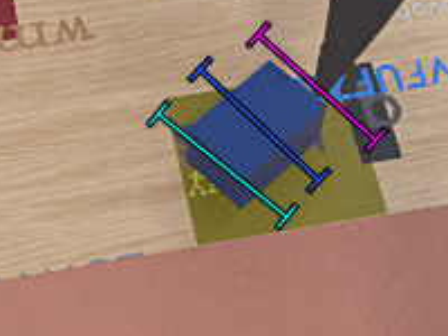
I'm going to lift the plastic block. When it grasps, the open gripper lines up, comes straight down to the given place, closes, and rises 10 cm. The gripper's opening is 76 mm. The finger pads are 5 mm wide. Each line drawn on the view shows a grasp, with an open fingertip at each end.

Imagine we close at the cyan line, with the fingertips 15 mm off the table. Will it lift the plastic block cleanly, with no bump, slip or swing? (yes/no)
yes
